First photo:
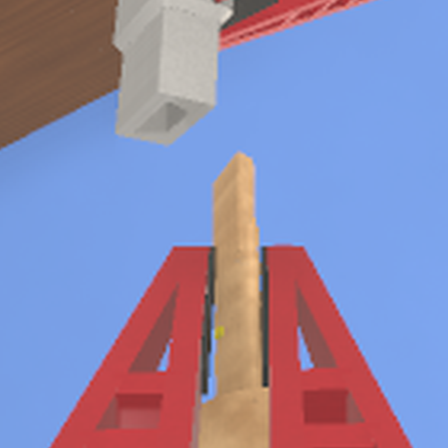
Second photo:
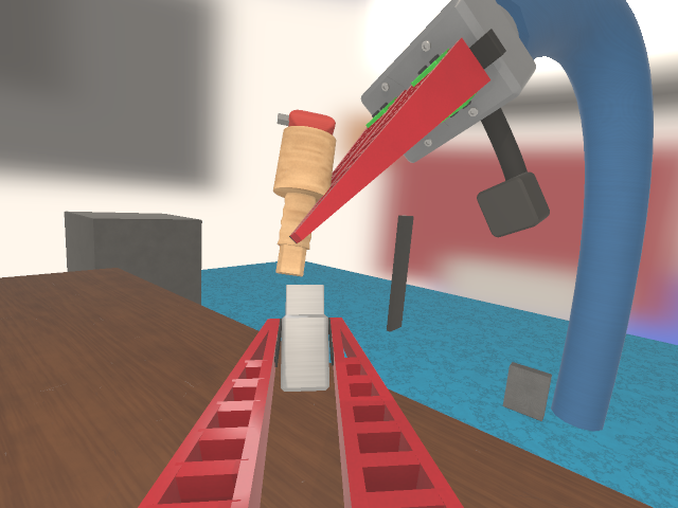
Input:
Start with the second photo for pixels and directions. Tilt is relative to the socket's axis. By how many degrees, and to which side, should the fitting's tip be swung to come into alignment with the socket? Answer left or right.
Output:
8 degrees, right
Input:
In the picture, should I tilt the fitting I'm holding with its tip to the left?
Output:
No
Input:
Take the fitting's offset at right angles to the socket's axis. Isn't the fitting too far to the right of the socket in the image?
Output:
No
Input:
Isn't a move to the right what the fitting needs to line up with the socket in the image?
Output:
Yes
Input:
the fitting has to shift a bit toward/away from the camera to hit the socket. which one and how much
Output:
away, 12.8 mm
